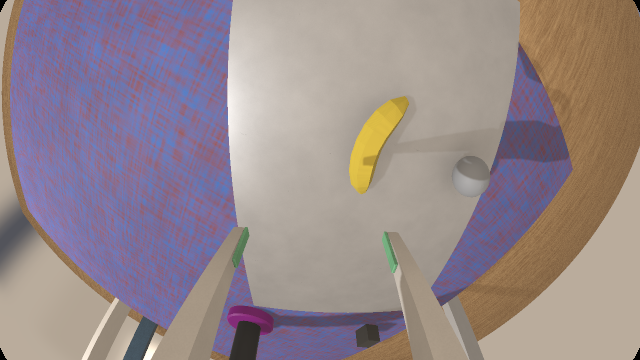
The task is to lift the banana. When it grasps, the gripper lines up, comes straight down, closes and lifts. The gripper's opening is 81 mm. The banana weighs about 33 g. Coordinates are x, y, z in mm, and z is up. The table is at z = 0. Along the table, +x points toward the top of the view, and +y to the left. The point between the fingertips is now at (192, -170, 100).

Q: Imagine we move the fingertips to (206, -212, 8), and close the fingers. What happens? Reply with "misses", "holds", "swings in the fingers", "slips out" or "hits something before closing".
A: holds
